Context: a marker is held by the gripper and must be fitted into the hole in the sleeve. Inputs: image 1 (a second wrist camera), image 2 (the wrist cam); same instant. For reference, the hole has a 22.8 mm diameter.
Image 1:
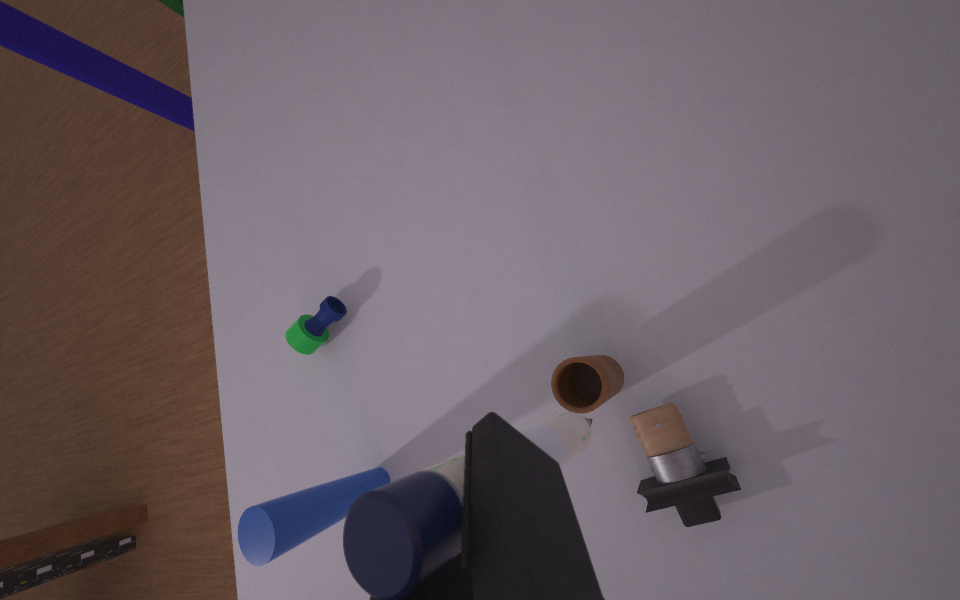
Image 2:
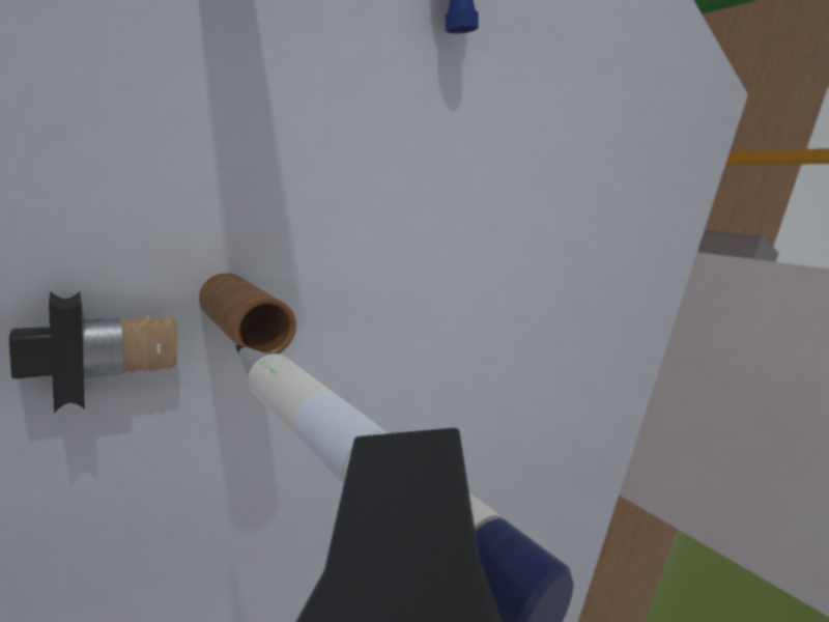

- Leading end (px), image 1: (590, 420)
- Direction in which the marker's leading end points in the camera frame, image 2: [-0.64, -0.23, 0.74]
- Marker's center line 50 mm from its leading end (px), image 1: (558, 439)
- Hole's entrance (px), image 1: (578, 385)
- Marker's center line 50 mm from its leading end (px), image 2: (290, 392)
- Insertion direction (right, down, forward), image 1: [0.45, 0.09, 0.89]
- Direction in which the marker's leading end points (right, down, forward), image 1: [0.47, 0.11, 0.88]
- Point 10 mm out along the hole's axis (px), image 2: (274, 335)
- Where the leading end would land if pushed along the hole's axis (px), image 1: (596, 415)
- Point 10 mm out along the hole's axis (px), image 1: (573, 386)
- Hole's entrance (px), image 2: (266, 329)
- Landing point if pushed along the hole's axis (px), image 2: (227, 336)
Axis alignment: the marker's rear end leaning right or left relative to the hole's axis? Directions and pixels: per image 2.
Right
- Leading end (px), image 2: (237, 346)
